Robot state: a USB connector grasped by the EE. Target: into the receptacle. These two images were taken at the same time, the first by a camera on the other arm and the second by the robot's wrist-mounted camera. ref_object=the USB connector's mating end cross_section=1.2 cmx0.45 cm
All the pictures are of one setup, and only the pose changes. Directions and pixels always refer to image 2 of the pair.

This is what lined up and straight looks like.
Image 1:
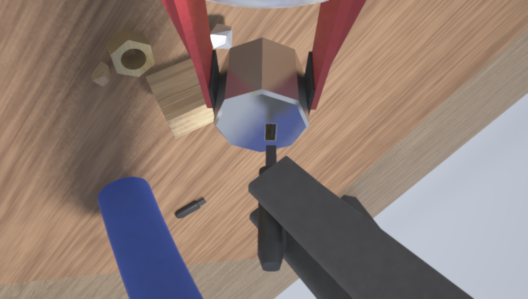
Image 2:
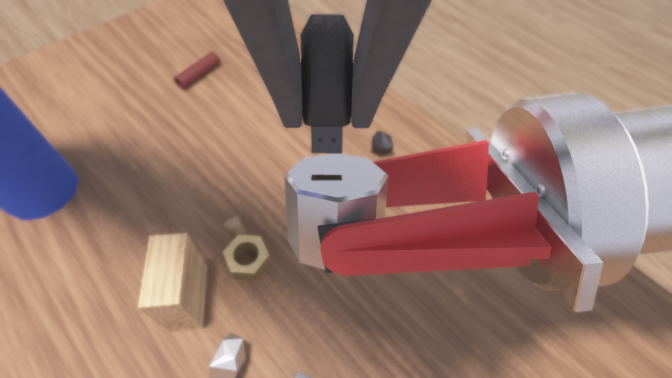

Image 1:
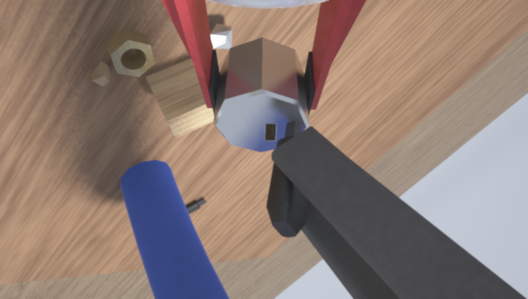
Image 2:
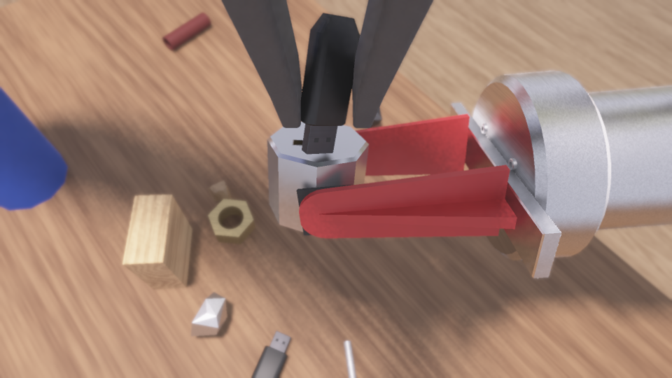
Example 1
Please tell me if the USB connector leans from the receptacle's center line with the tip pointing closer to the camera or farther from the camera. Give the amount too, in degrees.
closer, 8.3°

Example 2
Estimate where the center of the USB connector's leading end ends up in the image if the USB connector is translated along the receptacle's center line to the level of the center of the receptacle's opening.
(317, 156)
